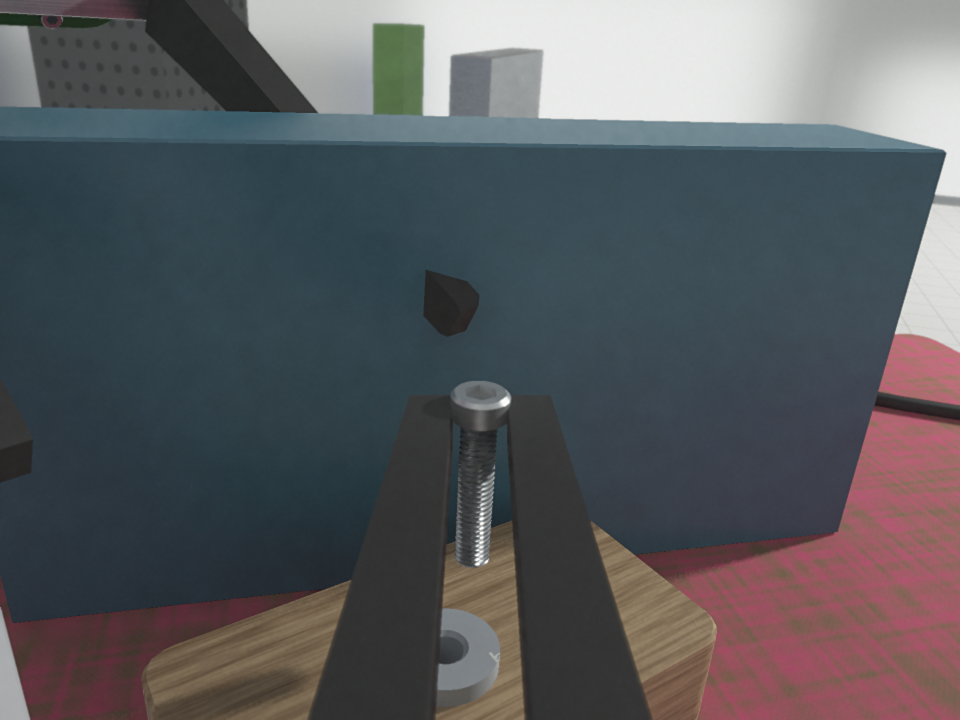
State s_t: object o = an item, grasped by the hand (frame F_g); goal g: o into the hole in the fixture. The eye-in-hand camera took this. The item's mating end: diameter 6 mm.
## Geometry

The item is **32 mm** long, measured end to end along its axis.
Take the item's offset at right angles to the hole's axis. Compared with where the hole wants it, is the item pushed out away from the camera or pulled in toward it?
Pushed out
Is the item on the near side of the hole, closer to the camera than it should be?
No
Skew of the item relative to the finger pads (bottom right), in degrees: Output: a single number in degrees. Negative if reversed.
-3
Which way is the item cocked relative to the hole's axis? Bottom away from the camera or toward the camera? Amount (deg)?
0 deg
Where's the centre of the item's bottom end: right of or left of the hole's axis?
right
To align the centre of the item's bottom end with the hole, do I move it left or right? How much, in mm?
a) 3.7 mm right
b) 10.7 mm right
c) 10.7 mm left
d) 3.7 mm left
d
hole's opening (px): [445, 646]
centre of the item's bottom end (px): [471, 557]
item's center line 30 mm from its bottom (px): [480, 401]
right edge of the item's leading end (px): [488, 558]
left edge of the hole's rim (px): [427, 645]
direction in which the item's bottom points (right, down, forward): [-0.05, 0.91, 0.41]
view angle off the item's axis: 51 deg
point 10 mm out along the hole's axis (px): [447, 599]
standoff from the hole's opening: 11.6 mm
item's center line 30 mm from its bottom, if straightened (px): [480, 401]
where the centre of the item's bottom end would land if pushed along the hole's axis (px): [469, 610]
